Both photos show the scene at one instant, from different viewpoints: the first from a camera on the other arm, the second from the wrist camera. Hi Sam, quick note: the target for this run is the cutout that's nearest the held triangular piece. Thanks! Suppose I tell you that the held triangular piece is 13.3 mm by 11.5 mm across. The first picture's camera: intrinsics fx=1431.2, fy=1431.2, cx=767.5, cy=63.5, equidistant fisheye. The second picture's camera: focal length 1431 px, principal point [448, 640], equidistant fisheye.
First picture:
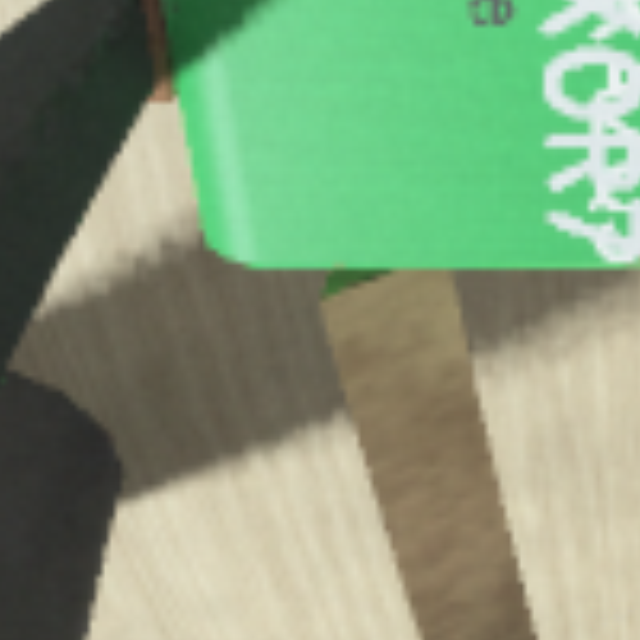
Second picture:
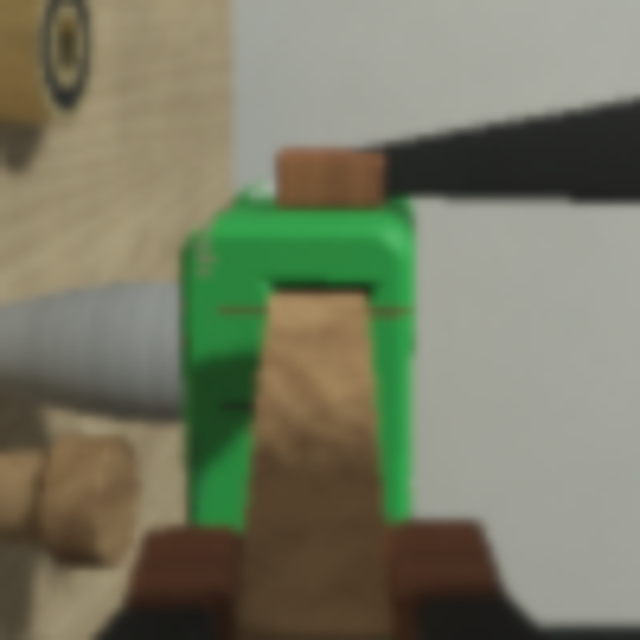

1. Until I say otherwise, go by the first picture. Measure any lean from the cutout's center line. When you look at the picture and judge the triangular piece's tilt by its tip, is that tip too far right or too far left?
The tip is too far left.

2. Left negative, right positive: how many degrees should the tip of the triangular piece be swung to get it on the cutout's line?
5°

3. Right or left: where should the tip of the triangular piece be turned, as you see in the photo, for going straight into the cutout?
right

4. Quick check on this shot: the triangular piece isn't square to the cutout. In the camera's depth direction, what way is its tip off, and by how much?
Away from the camera, 5°

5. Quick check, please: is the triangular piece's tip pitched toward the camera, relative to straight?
No

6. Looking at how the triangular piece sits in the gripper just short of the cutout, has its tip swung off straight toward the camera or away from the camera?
Its tip has swung 5° away from the camera.
